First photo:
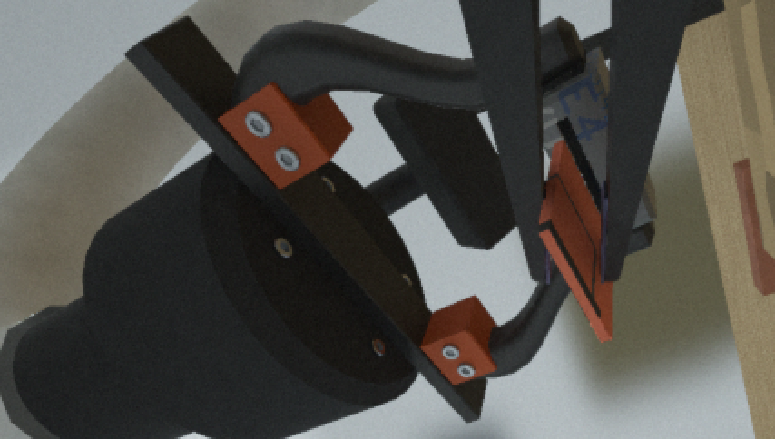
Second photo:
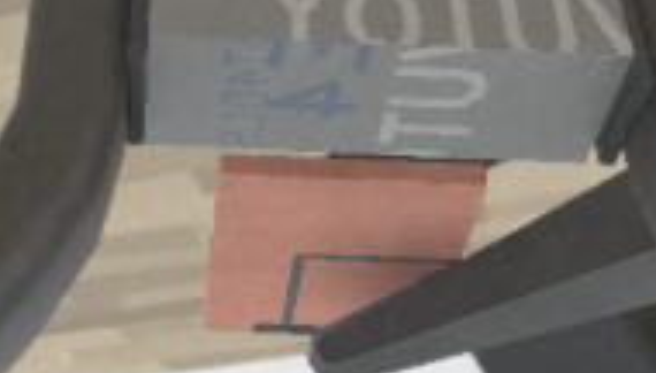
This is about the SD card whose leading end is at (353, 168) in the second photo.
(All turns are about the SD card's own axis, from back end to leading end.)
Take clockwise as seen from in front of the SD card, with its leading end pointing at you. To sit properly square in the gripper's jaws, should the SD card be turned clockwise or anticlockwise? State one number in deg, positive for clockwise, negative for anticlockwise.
-26

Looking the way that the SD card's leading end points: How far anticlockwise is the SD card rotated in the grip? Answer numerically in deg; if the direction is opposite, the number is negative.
26
